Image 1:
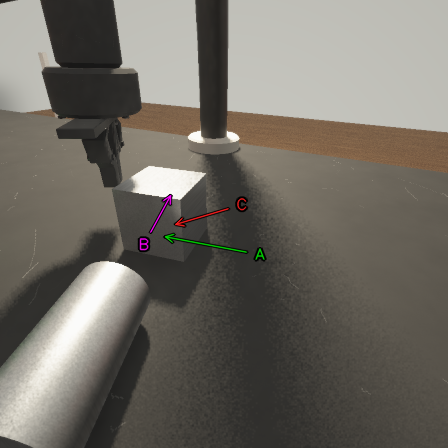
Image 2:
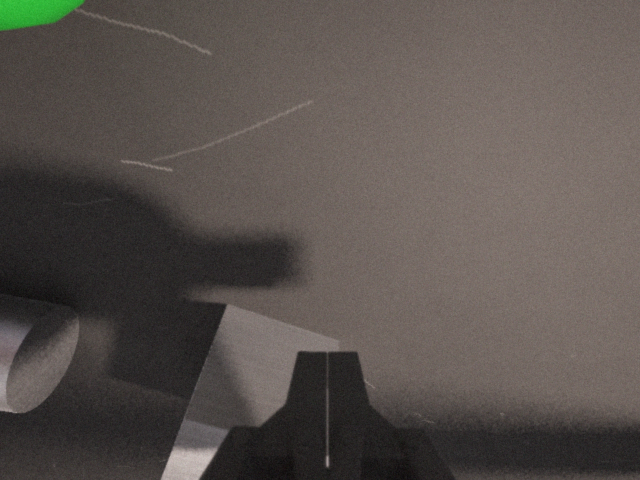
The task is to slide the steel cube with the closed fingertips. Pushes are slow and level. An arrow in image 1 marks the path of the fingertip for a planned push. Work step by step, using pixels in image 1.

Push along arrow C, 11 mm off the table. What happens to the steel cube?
Center of mass: (165, 210)
Path: (228, 208) to (175, 224)
The line of the push goes through the center of mass.
The fingertip meets that side 40° from head-on, so it slides along it, and the force ends up left of the center of mass.
That turns it clockwise.
Answer: It slides, and turns clockwise by about 10° (seen from above).
